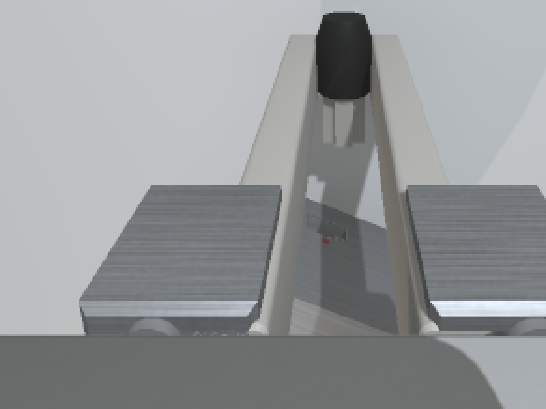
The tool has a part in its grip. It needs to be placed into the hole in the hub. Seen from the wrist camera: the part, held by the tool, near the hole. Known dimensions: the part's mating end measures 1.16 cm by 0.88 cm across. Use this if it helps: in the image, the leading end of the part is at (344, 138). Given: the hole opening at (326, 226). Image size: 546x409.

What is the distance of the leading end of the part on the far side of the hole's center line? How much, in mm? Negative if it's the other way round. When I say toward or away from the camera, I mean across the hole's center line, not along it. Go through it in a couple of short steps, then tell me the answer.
Tip at (344, 138), hole at (326, 226)
Gap along the axis ≈ 27.1 mm
Pushed straight in, it lands at (310, 218)
Its miss has a component of 1.2 px further from the camera
Scale that way ≈ 1.52 px/mm
Offset = 1.2 / 1.52 = 0.8 mm
Final answer: 0.8
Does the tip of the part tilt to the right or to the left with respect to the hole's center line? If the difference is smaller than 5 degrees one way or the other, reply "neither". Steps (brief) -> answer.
Tip at (344, 138)
30 mm back along its center line: (344, 40)
If it were straight, that would be at (383, 44)
The difference has a component of 37.1 px to the left
At about 3.57 px/mm, that's 37.1 / 3.57 = 10.4 mm
Its tail end leans asin(10.4 / 30) = 20° that way, so its tip points to the right
Final answer: right
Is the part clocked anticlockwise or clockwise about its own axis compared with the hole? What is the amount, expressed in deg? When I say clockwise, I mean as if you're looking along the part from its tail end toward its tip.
anticlockwise, 3 degrees
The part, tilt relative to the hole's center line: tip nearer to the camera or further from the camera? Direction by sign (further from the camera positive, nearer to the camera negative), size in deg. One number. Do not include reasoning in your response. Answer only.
12
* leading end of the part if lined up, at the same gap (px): (361, 146)
